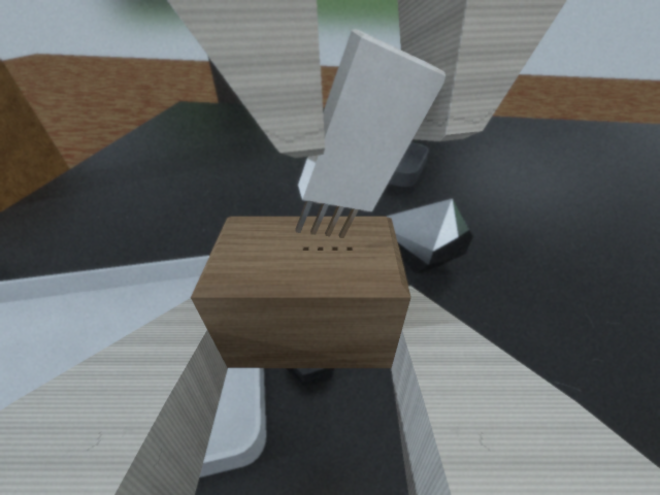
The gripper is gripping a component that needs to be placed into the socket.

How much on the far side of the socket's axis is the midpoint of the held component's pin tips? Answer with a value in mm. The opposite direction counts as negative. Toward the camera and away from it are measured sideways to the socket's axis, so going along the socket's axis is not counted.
-1.0
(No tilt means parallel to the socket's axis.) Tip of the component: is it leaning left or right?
Left.
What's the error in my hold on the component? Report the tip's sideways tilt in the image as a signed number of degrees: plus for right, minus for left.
-21°
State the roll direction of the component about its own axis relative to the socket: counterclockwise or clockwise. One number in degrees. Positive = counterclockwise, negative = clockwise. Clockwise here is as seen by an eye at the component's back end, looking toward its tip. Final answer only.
15
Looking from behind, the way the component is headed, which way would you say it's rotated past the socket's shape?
Counterclockwise.
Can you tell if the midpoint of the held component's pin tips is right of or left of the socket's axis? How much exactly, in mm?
Left, 1.2 mm
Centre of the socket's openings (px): (327, 248)
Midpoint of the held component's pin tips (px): (320, 233)
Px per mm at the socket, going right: 5.7
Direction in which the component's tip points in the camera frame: [-0.36, 0.72, 0.59]
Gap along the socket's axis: 4.2 mm
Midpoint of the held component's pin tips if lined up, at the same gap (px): (327, 229)
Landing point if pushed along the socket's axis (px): (321, 252)
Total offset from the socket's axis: 1.6 mm
